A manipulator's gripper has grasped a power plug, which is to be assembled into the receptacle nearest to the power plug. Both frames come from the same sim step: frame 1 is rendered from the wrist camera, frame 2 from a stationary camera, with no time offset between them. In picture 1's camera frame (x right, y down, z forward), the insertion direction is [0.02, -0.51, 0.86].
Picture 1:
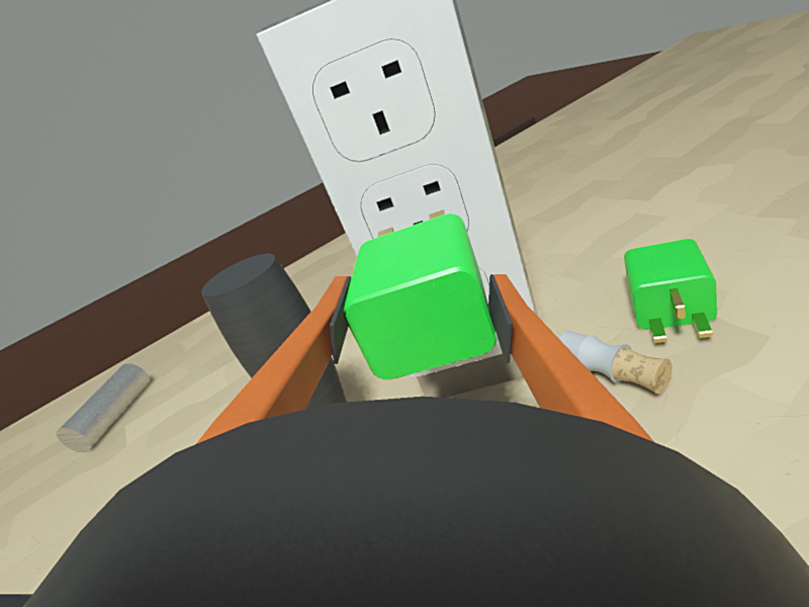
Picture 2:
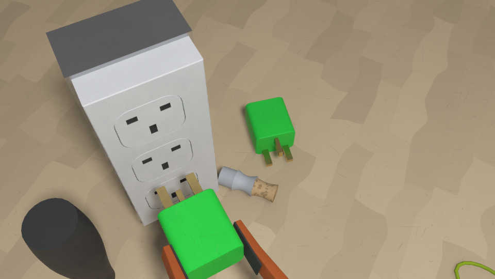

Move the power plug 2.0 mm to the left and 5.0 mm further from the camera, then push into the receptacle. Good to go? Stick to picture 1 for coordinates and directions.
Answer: Not yet. That move goes the wrong way. Shift the power plug 2.0 mm to the left and 5.0 mm nearer to the camera. Then guide it straight in.
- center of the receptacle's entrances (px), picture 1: [415, 215]
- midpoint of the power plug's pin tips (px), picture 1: [420, 244]
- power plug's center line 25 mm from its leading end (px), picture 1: [420, 271]
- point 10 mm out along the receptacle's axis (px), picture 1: [415, 223]
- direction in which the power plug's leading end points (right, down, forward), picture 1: [0.02, -0.51, 0.86]
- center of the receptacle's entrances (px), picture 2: [163, 160]
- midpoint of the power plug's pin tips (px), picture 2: [176, 187]
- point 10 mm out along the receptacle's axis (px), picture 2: [169, 171]
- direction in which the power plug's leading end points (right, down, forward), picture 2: [-0.47, -0.74, 0.47]
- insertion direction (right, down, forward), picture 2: [-0.47, -0.74, 0.47]
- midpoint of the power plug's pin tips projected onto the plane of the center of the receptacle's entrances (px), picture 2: [165, 164]
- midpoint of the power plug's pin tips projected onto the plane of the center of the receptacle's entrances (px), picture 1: [419, 226]
